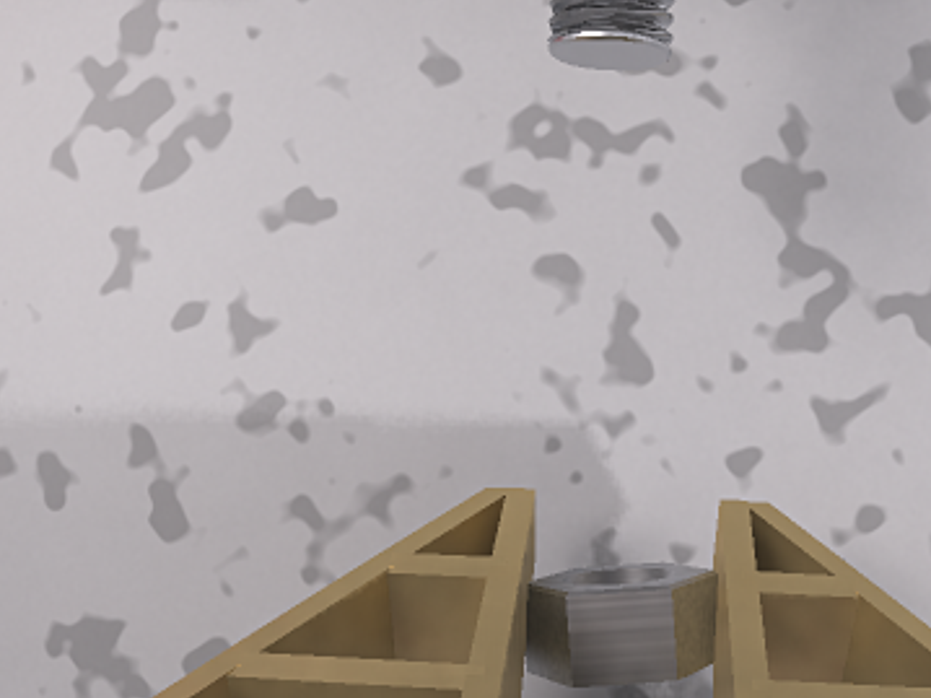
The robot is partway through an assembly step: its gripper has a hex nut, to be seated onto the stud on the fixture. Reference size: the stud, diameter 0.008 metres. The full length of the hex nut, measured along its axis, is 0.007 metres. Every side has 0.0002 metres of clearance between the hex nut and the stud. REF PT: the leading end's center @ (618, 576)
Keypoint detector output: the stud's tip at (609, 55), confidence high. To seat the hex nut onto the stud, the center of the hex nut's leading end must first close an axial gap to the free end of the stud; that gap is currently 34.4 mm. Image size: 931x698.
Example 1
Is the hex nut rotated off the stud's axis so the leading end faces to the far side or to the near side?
near side
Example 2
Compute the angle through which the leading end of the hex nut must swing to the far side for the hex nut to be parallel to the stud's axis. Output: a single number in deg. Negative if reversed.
3
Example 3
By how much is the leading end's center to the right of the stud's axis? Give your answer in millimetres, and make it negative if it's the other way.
2.2
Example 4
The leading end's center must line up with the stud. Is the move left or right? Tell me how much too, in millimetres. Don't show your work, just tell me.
left, 2.2 mm
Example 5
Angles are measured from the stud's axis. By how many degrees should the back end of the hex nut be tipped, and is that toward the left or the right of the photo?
6°, toward the left.
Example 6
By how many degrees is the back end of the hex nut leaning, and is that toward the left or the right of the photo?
6°, toward the right.
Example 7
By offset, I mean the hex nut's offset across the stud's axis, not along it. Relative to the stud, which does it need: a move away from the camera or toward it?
toward
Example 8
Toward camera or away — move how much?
16.8 mm toward the camera.
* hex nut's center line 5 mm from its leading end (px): (623, 642)
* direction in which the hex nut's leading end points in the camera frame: [-0.06, -0.98, -0.19]
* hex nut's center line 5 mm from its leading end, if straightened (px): (616, 642)
